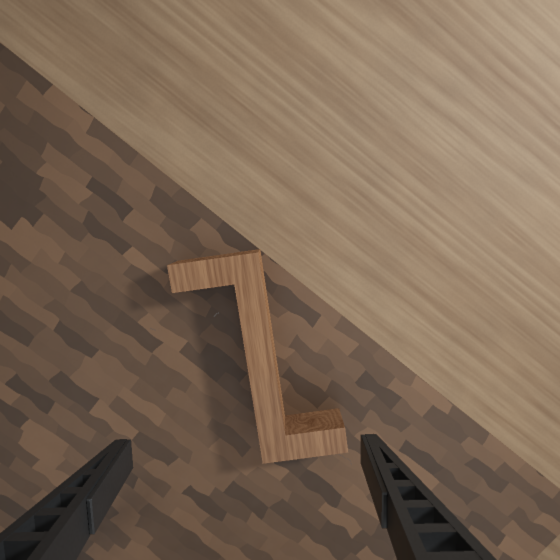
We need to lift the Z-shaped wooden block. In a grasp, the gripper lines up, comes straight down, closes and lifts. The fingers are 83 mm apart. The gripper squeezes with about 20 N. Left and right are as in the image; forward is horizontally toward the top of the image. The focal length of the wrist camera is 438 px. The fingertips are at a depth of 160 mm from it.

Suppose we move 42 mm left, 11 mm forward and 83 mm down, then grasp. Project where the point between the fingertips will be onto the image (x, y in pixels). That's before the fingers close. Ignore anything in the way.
(181, 352)

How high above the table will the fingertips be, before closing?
9 mm

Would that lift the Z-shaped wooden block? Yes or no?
No

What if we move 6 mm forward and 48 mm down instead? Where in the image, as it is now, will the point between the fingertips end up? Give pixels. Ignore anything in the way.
(253, 384)

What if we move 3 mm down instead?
(246, 447)

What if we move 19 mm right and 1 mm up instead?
(297, 452)
